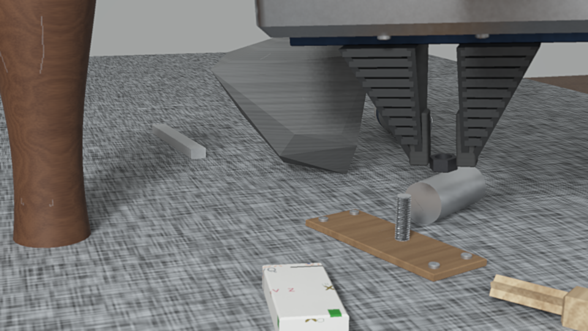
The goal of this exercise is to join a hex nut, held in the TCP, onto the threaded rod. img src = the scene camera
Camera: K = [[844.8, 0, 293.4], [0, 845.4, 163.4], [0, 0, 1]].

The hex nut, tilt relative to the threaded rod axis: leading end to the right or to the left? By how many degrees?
4° right
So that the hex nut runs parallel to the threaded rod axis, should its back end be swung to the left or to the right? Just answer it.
right
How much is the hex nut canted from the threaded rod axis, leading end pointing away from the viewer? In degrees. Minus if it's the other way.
+3
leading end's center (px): (443, 169)
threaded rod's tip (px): (403, 195)
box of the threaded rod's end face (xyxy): [396, 193, 411, 197]
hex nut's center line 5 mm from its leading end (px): (443, 156)
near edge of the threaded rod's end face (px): (403, 197)
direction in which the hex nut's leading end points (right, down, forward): [0.06, 0.96, 0.29]
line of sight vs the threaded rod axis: 74°
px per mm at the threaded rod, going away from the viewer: 0.7
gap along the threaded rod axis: 12.4 mm
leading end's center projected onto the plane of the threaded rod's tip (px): (441, 199)
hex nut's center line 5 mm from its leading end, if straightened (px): (444, 156)
